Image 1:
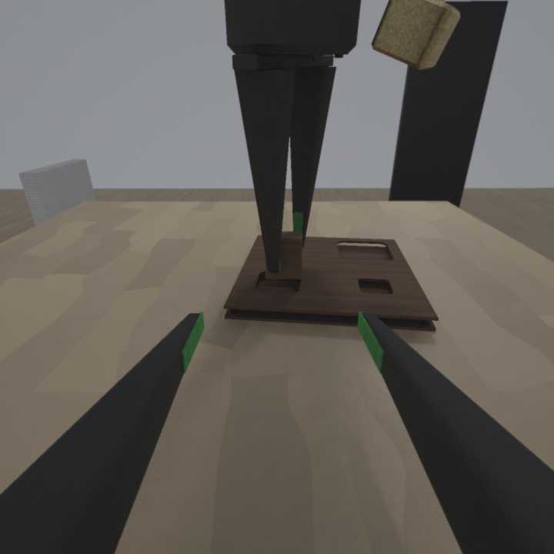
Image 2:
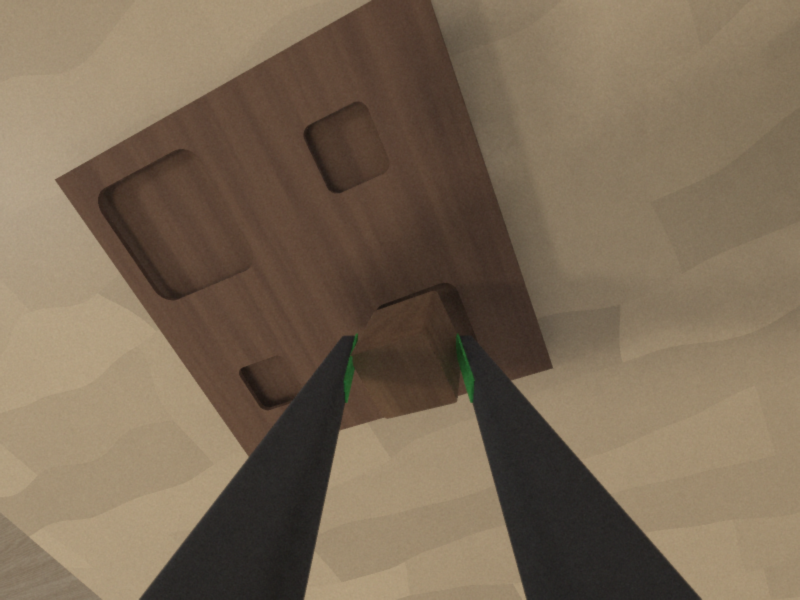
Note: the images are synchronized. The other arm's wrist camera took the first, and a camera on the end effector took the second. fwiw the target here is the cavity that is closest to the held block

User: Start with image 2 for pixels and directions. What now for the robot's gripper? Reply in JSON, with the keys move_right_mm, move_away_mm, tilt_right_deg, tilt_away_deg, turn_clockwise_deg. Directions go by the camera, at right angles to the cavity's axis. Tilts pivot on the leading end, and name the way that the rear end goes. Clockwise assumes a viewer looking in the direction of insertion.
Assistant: {"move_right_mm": 3.5, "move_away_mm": 3.0, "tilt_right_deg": 6, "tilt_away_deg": -4, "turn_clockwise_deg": 2}
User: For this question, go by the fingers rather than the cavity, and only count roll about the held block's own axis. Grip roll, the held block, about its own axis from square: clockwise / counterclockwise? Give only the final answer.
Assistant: counterclockwise
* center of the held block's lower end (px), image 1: (284, 273)
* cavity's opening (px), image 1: (278, 281)
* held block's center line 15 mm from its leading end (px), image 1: (284, 253)
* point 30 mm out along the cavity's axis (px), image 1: (278, 243)
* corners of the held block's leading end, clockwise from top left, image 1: (268, 268), (301, 268), (301, 279), (265, 278)
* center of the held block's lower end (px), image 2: (418, 330)
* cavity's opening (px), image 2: (427, 331)
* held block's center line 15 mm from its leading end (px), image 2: (411, 353)
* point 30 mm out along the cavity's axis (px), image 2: (424, 375)
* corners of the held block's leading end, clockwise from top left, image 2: (372, 311), (436, 289), (464, 349), (401, 367)
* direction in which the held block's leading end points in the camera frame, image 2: [0.20, -0.43, 0.88]
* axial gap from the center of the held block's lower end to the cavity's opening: 0.6 cm
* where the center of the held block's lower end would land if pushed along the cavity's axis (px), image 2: (418, 323)
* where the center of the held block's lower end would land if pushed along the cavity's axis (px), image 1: (284, 280)
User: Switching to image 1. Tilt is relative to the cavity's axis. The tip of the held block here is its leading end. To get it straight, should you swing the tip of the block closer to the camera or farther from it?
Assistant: farther
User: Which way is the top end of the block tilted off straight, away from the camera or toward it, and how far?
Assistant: Away from the camera, 7 degrees
